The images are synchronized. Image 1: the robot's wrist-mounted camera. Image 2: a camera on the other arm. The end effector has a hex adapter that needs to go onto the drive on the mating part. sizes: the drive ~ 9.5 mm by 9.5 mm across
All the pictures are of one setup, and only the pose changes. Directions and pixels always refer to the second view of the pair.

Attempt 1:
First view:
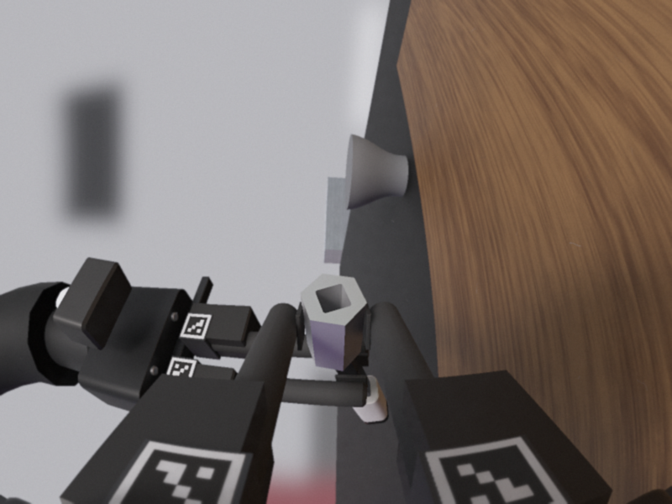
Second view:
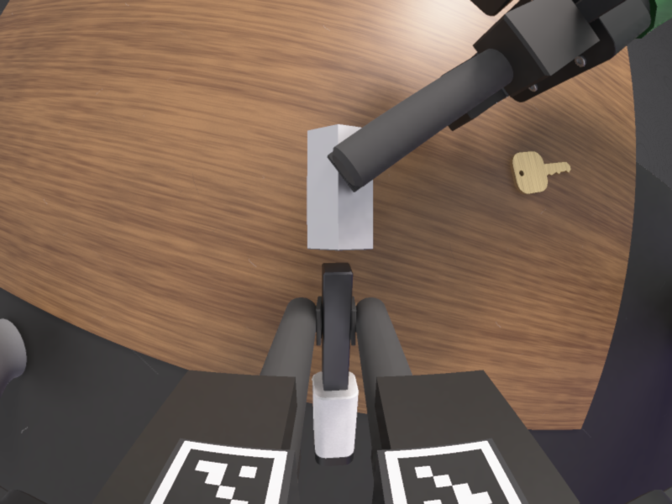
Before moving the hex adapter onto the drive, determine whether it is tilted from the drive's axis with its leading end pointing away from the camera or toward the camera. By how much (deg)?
15 deg toward
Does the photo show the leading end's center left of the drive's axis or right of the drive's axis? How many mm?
1.3 mm right
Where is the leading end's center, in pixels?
(341, 248)
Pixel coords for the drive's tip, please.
(336, 267)

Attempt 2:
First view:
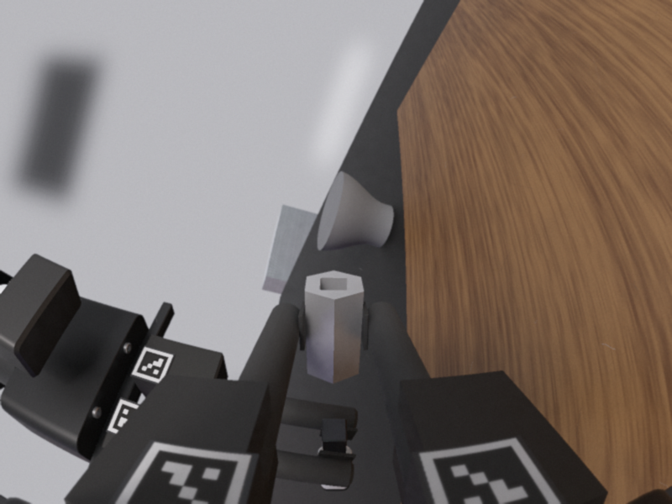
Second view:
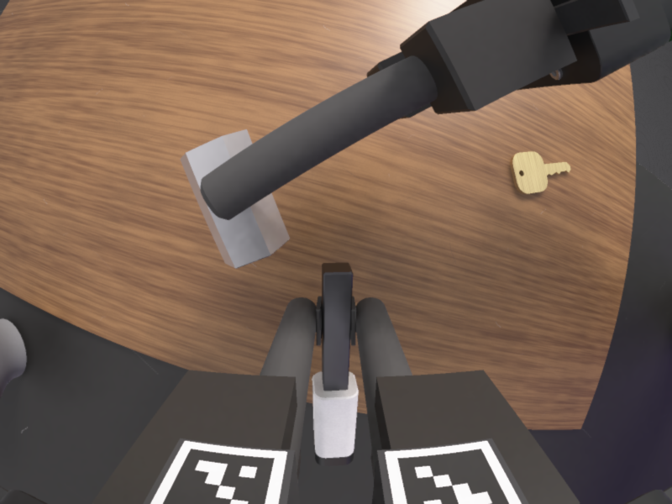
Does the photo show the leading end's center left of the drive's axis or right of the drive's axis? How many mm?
25.5 mm left
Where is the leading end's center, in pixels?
(257, 252)
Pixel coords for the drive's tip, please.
(336, 267)

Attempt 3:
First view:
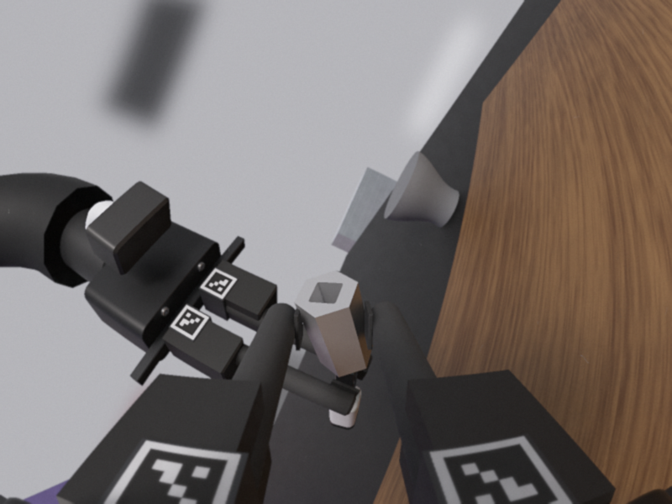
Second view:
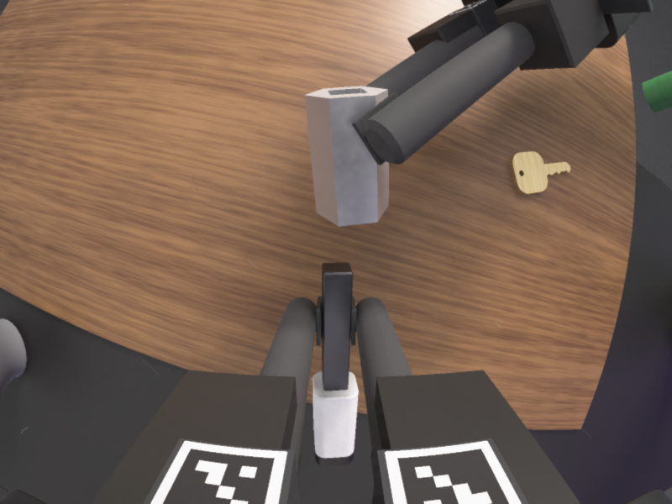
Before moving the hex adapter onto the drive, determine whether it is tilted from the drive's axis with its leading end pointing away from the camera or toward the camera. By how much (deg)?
15 deg away
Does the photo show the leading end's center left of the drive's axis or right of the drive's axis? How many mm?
4.7 mm right
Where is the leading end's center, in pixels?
(353, 209)
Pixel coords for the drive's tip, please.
(336, 267)

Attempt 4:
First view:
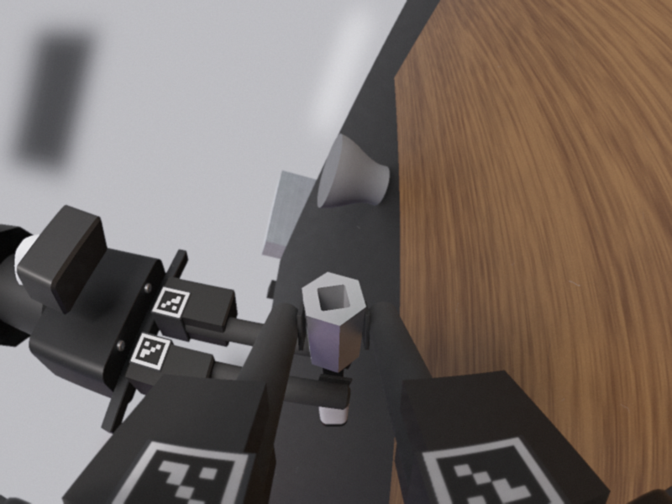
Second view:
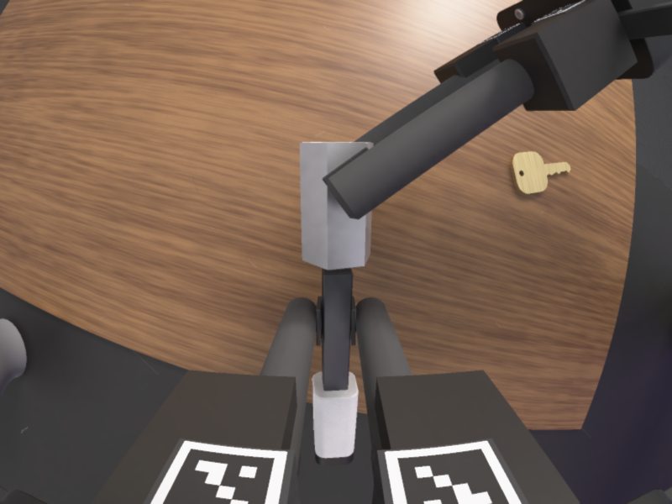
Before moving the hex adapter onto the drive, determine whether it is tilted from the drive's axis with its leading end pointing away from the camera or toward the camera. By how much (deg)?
0 deg
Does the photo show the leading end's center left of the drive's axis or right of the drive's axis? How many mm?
0.0 mm
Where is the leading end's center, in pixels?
(337, 257)
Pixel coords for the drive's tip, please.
(336, 267)

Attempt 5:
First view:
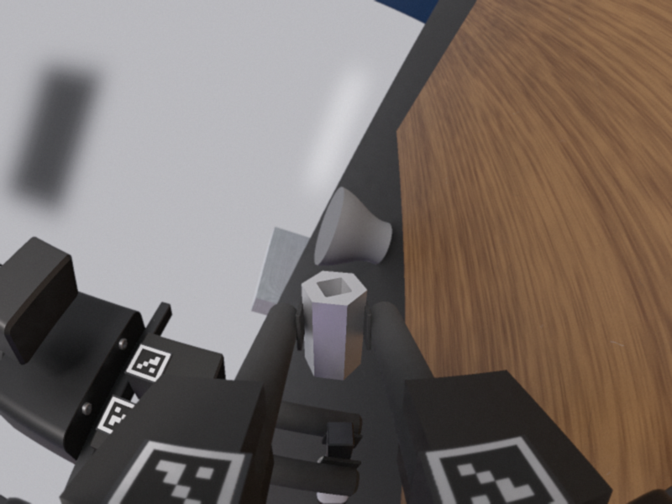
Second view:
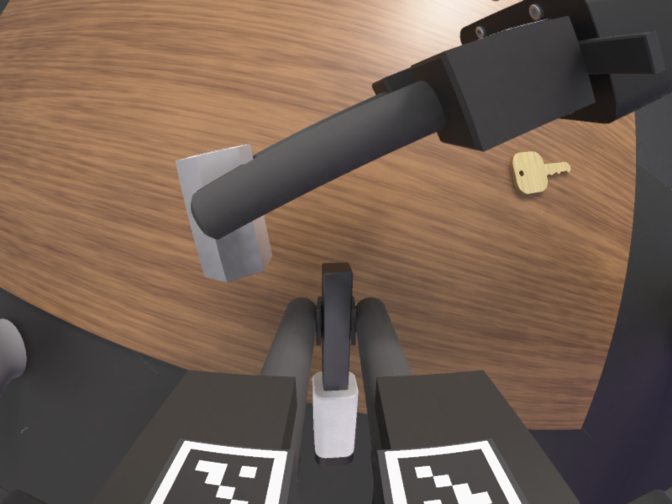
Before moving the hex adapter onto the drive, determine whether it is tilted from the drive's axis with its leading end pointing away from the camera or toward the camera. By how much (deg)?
1 deg away
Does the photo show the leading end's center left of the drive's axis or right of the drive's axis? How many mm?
31.4 mm left
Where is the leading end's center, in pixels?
(239, 266)
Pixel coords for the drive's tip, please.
(336, 267)

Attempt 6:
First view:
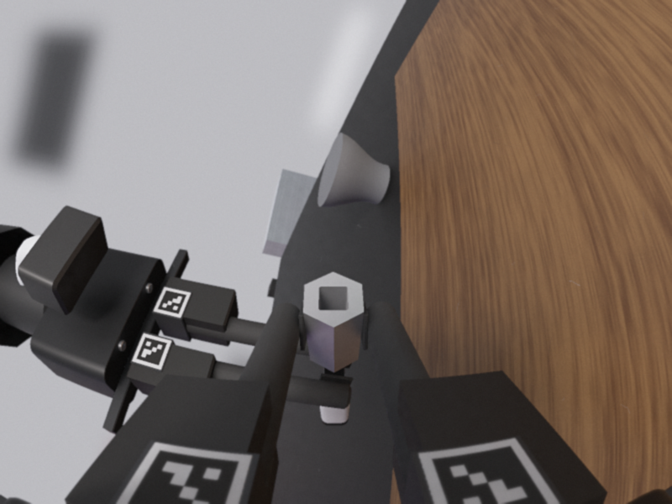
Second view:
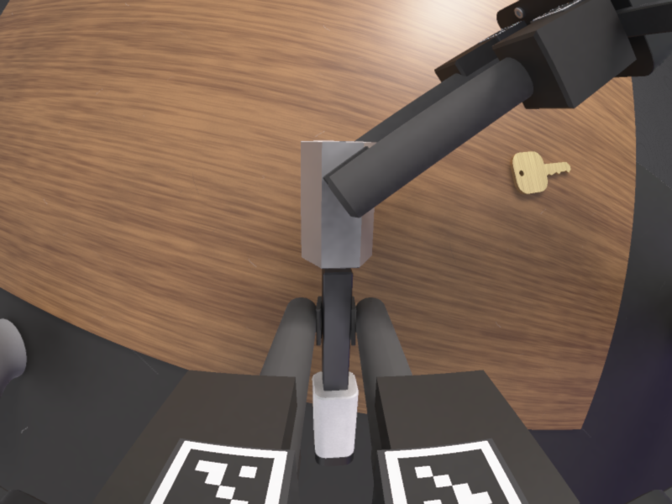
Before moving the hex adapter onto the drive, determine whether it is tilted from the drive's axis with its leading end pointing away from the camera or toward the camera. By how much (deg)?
0 deg
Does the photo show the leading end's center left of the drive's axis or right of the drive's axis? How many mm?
0.0 mm
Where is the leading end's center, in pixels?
(337, 257)
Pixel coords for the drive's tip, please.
(336, 267)
